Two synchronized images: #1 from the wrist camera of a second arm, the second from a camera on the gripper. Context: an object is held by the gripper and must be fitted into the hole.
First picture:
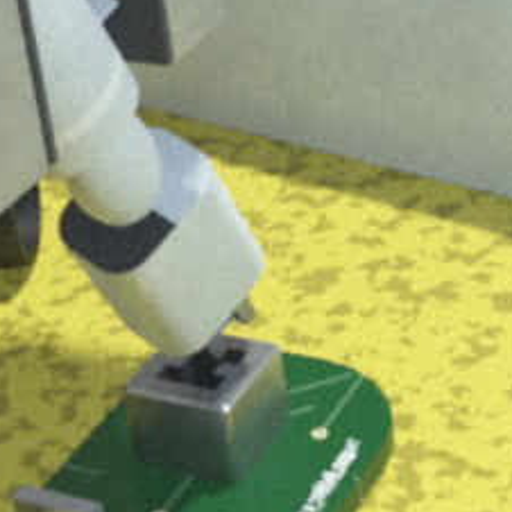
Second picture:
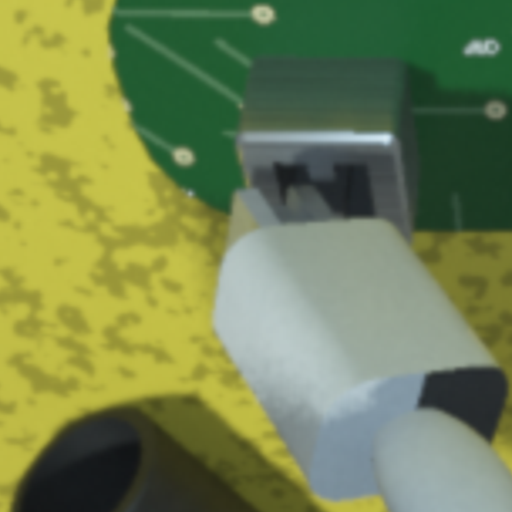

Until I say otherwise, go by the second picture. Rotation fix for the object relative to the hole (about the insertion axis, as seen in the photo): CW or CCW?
CCW
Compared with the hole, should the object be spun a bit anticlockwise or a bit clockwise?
anticlockwise
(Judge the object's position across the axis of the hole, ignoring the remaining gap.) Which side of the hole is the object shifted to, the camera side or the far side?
The far side, 1.4 mm.
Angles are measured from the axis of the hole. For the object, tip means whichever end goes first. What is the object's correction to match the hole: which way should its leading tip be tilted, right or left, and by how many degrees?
Right, 28.5 degrees
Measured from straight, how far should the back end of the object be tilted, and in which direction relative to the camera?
12.5°, away from the camera
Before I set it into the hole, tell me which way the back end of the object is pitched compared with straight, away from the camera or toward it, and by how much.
Toward the camera by 12.5°
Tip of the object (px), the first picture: [216, 322]
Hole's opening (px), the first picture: [201, 364]
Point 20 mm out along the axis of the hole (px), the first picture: [172, 184]
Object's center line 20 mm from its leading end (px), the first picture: [149, 222]
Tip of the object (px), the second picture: [267, 220]
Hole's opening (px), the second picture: [326, 197]
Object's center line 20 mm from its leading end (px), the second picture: [383, 392]
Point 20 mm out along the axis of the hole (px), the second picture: [296, 407]
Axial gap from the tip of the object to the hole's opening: 2.1 mm
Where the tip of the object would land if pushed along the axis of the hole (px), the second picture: [270, 200]
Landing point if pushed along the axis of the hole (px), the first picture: [219, 340]
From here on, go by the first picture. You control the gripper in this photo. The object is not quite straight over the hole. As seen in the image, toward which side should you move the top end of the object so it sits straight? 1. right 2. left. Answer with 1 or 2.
1
